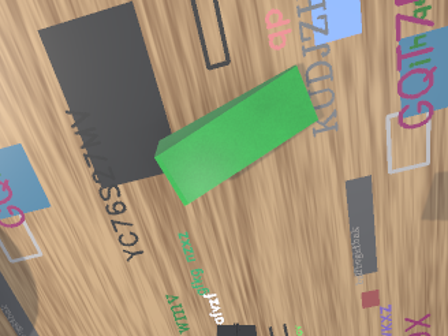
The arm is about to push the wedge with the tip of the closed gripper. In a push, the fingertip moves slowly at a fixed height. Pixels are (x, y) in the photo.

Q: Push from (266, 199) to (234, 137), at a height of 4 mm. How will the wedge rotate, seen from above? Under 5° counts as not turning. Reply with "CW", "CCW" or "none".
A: CCW
